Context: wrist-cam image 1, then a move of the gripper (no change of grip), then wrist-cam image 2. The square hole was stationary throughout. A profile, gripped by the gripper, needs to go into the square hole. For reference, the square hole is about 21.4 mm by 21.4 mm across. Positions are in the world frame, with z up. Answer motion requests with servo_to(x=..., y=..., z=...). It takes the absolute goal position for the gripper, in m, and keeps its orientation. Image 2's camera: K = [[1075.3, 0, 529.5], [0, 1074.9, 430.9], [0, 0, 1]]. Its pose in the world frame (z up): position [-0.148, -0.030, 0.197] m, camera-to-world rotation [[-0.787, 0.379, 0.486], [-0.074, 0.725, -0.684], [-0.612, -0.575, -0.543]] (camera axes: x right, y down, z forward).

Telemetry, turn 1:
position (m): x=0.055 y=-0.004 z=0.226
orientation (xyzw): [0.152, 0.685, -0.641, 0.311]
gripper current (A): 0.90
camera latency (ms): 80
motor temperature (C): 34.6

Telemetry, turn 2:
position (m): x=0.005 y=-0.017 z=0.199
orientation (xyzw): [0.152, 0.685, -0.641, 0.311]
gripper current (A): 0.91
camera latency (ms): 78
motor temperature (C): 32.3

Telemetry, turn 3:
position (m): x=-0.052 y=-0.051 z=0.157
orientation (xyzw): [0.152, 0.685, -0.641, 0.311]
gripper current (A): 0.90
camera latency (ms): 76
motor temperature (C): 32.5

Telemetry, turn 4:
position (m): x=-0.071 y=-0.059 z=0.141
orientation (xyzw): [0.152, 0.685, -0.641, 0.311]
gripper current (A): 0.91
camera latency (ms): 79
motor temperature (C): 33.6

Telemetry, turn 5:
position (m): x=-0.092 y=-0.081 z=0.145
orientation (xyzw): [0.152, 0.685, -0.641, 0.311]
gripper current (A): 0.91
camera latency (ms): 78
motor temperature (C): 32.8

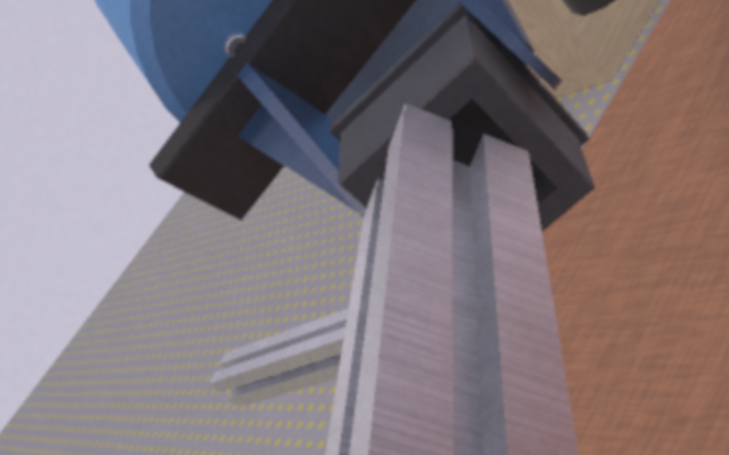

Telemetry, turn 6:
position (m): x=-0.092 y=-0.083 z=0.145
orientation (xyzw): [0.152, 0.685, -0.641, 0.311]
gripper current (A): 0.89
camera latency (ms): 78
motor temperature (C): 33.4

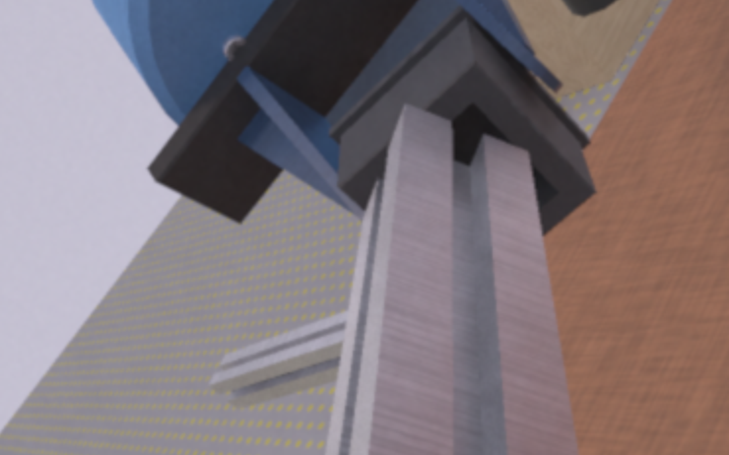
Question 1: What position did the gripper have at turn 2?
x=0.005 y=-0.017 z=0.199

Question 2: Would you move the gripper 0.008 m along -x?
servo_to(x=-0.100, y=-0.083, z=0.145)

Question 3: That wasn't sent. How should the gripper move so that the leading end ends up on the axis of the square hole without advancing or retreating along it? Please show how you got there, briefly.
Now at x=-0.092 y=-0.083 z=0.145
Move by x=0.000 y=0.000 z=-0.006
x: -0.092 + 0.000 = -0.092
y: -0.083 + 0.000 = -0.083
z: 0.145 - 0.006 = 0.139
So: servo_to(x=-0.092, y=-0.083, z=0.139)
